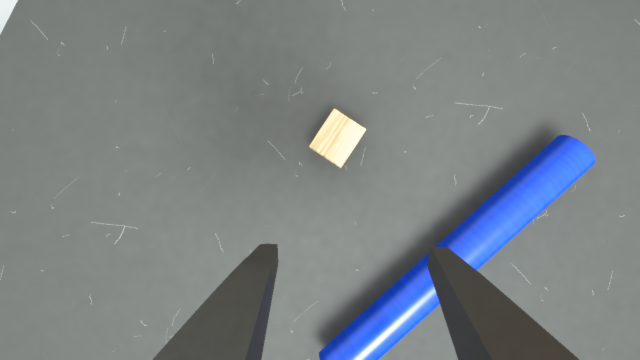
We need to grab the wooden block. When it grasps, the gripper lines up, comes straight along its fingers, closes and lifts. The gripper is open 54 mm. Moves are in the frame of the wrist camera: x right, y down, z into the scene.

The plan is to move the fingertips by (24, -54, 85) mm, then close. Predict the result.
A finger hits the wooden block on the way in.
